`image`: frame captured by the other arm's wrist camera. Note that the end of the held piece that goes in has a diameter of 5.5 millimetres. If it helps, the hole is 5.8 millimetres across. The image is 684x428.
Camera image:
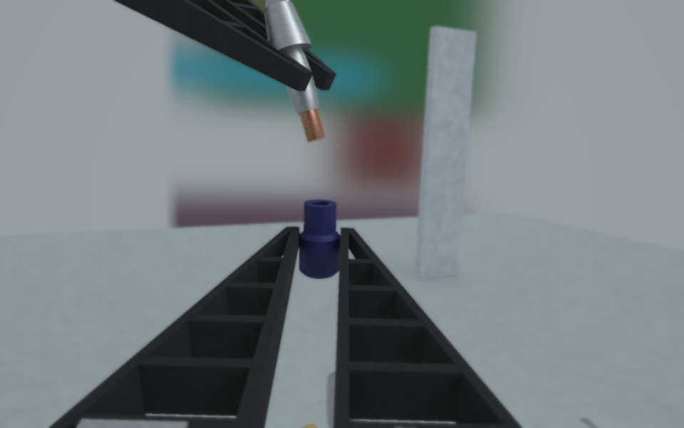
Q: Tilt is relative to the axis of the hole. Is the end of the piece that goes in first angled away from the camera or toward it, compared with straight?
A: toward
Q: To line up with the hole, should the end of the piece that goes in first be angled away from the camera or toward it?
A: away
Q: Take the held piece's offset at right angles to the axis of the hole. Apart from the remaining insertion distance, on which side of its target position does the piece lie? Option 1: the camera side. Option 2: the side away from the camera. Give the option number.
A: 1
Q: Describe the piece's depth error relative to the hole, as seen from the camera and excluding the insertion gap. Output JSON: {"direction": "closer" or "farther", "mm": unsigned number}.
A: {"direction": "closer", "mm": 9.1}
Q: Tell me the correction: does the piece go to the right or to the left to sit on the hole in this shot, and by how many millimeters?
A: To the right, 1.4 millimeters
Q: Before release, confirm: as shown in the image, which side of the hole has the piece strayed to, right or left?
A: Left
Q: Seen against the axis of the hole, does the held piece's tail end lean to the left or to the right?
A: left
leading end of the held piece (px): (316, 139)
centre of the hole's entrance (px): (320, 203)
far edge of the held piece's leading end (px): (317, 140)
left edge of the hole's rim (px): (311, 203)
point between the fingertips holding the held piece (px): (317, 82)
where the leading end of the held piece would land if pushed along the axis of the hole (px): (315, 209)
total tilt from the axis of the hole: 21°
